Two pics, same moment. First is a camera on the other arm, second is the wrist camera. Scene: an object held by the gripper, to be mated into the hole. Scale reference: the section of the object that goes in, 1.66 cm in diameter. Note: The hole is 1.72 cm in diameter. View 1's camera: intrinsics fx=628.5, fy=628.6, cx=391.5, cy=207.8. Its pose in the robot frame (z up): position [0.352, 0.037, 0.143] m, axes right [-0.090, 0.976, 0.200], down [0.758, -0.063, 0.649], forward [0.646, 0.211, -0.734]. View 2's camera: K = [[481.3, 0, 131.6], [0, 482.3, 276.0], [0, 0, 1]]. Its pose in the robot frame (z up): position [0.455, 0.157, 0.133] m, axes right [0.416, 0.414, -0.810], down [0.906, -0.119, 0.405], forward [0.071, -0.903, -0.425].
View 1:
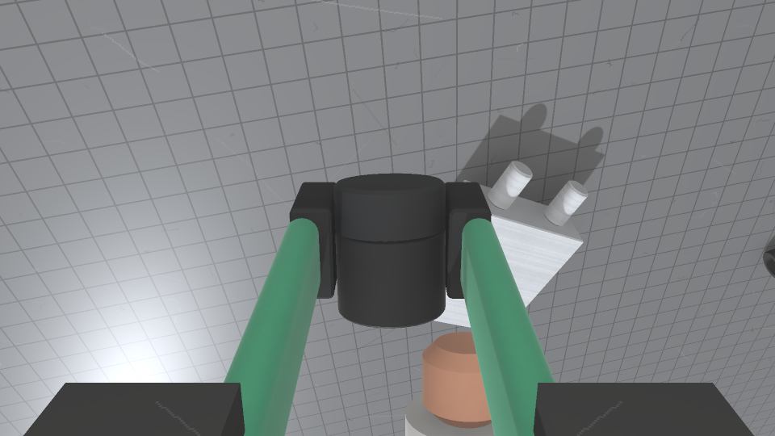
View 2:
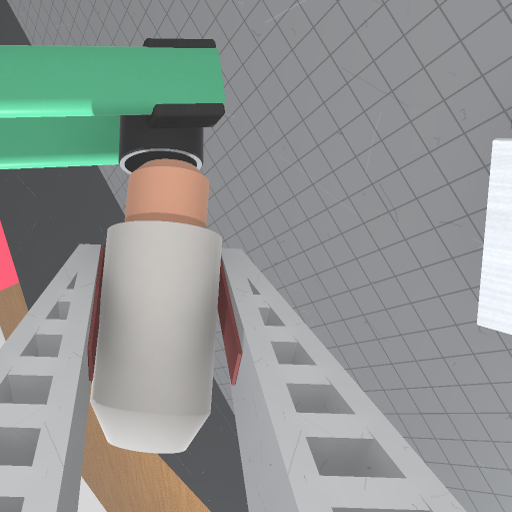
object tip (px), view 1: (466, 342)
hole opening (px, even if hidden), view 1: (391, 308)
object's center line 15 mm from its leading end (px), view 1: (465, 418)
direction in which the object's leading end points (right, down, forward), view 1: [-0.01, -0.99, -0.15]
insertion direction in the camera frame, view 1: [-0.02, -0.98, -0.21]
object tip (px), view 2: (169, 170)
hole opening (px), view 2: (160, 165)
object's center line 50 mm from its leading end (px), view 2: (148, 420)
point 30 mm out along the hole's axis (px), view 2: (157, 291)
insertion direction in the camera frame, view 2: [0.03, -0.99, 0.14]
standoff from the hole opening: 0.0064 m
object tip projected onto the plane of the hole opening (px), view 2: (170, 140)
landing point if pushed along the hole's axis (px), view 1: (466, 310)
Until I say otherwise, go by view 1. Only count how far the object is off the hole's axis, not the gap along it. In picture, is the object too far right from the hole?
Yes
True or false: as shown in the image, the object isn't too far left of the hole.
True
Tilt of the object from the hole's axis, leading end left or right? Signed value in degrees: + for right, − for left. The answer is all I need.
0
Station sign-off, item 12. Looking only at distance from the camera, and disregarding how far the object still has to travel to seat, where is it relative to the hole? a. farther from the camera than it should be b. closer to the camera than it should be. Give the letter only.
b
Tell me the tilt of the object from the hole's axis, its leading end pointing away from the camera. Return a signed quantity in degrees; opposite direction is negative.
+3
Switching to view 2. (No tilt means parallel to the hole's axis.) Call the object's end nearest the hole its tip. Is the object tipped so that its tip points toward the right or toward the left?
Its tip points toward the right.
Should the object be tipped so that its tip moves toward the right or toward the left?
Its tip should move toward the left.
